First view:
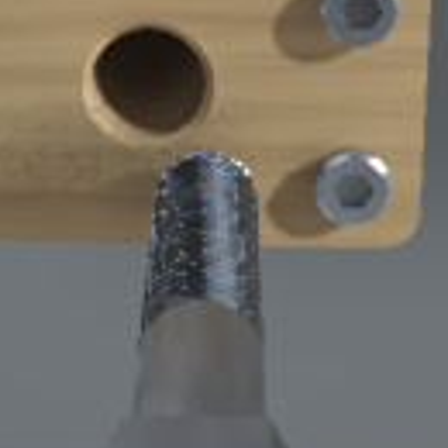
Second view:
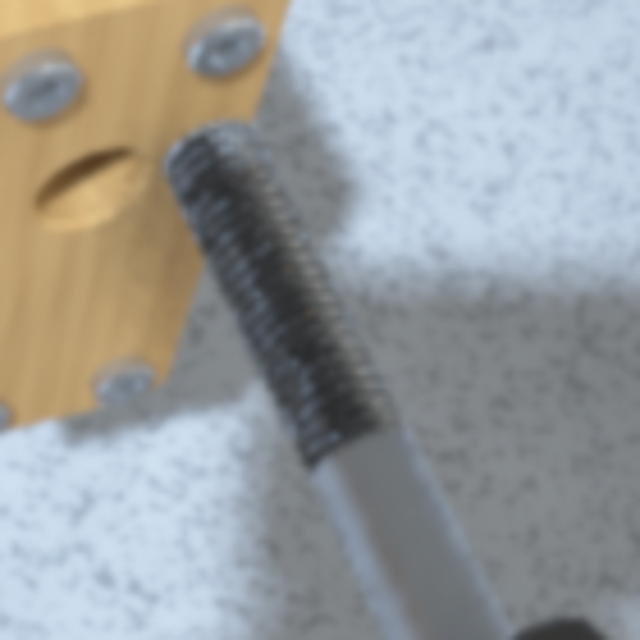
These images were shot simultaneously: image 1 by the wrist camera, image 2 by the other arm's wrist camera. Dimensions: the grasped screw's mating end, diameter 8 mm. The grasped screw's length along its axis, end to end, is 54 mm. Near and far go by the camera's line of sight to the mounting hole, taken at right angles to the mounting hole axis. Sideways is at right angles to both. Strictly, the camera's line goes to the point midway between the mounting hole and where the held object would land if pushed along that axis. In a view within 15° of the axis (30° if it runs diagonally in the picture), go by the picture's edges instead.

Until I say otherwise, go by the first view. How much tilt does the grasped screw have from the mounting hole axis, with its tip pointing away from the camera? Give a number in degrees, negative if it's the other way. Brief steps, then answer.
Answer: Tip at (206, 196)
30 mm back along its center line: (200, 365)
If it were straight, that would be at (202, 377)
The difference has a component of 11.0 px nearer to the camera
At about 15.0 px/mm, that's 11.0 / 15.0 = 0.7 mm
Its tail end leans asin(0.7 / 30) = 1° that way, so its tip points further from the camera
So: 1
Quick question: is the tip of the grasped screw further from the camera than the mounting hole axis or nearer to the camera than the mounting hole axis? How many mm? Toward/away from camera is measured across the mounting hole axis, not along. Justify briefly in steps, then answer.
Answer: The first view: tip at (206, 196), mounting hole at (148, 86)
The second view: tip at (207, 149), mounting hole at (91, 190)
Let g be the gap along the axis, d the offset away from the first view's camera, and s the offset to the right in the first view
s ≈ 5.1 mm
In the first view it looks 7.9 mm out along the axis: 0.31 g + 0.95 d - 0.06 s = 7.9
In the second view it looks 1.1 mm out along the axis: 0.86 g + 0.23 d - 0.47 s = 1.1
Solving: g = 1.9 mm, d = 8.0 mm
So: 8.0 mm further
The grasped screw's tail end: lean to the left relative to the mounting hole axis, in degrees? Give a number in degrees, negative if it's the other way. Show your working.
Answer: Tip at (206, 196)
30 mm back along its center line: (200, 365)
If it were straight, that would be at (202, 377)
The difference has a component of 2.7 px to the left
At about 16.32 px/mm, that's 2.7 / 16.32 = 0.2 mm
Its tail end leans asin(0.2 / 30) = 0° that way
So: 0
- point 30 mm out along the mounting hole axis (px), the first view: (128, 237)
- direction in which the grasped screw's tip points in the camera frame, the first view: [0.01, -0.20, 0.98]
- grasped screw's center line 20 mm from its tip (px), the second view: (311, 358)
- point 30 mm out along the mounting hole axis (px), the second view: (247, 508)
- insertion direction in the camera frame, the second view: [-0.32, -0.82, 0.48]
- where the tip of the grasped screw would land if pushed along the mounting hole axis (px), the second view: (197, 129)
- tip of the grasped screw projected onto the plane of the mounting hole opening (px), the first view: (206, 186)
